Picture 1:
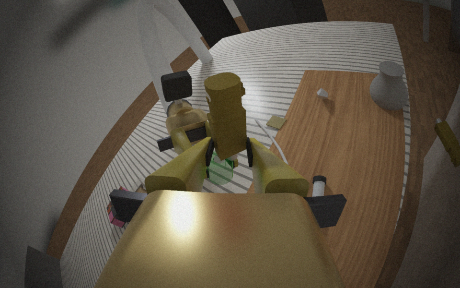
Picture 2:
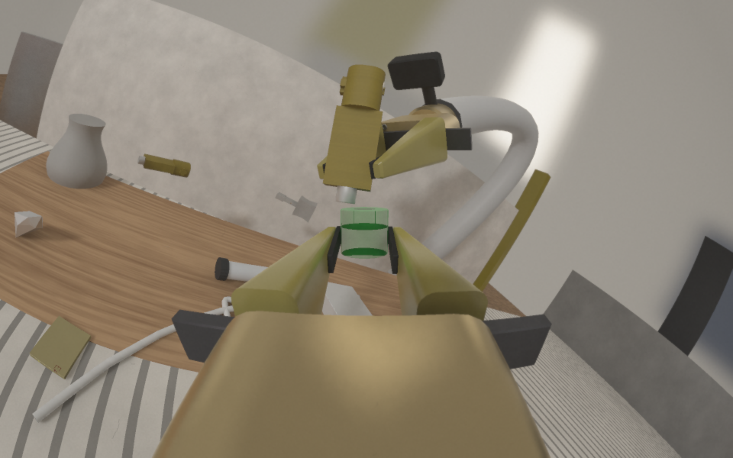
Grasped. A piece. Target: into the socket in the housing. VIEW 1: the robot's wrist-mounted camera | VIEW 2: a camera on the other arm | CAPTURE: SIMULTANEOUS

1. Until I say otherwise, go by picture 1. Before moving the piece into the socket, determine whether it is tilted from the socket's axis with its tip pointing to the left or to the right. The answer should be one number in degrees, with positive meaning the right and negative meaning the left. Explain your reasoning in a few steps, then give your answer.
Tip at (231, 155)
50 mm back along its center line: (226, 114)
If it were straight, that would be at (232, 108)
The difference has a component of 6.0 px to the left
At about 1.34 px/mm, that's 6.0 / 1.34 = 4.5 mm
Its tail end leans asin(4.5 / 50) = 5° that way, so its tip points to the right
Answer: 5
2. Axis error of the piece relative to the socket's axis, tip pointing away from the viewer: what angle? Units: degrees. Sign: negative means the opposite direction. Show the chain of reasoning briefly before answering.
Tip at (231, 155)
50 mm back along its center line: (226, 114)
If it were straight, that would be at (232, 108)
The difference has a component of 5.2 px toward the viewer
At about 0.67 px/mm, that's 5.2 / 0.67 = 7.8 mm
Its tail end leans asin(7.8 / 50) = 9° that way, so its tip points away from the viewer
Answer: 9
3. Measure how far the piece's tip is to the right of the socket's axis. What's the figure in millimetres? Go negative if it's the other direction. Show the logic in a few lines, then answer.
Tip at (231, 155), socket at (219, 158)
Gap along the axis ≈ 3.0 mm
Pushed straight in, it lands at (231, 158)
Its miss has a component of 12.4 px to the right
Scale that way ≈ 1.06 px/mm
Offset = 12.4 / 1.06 = 11.7 mm
Answer: 11.7
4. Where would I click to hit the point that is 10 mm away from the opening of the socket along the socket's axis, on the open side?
(219, 151)
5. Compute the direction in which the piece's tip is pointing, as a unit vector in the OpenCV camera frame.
[0.08, 0.64, 0.76]
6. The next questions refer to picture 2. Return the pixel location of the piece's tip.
(345, 202)
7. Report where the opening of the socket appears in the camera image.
(364, 208)
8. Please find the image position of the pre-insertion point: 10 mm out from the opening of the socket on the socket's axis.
(364, 190)
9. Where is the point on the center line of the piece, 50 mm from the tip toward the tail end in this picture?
(359, 116)
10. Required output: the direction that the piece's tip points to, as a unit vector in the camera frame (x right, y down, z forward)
[-0.15, 0.99, 0.05]
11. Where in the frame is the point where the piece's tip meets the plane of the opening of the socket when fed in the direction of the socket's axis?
(345, 208)
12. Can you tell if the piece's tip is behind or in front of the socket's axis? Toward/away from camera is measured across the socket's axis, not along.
Behind
